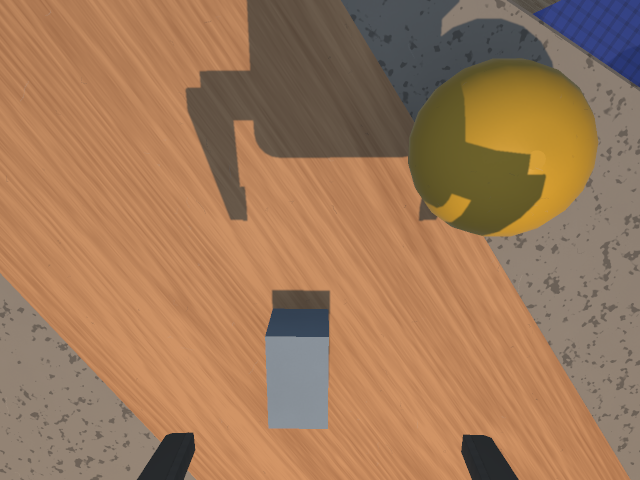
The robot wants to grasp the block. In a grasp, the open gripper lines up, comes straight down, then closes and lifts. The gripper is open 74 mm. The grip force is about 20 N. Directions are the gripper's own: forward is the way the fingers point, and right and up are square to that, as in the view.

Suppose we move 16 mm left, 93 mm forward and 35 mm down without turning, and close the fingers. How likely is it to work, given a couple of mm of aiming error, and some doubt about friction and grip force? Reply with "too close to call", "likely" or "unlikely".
likely

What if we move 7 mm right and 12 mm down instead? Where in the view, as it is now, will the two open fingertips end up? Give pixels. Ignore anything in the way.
(222, 475) and (482, 477)

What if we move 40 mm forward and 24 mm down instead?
(231, 416) and (424, 417)

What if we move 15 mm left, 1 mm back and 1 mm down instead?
(141, 443) and (408, 446)

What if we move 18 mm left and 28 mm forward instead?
(167, 380) and (384, 381)
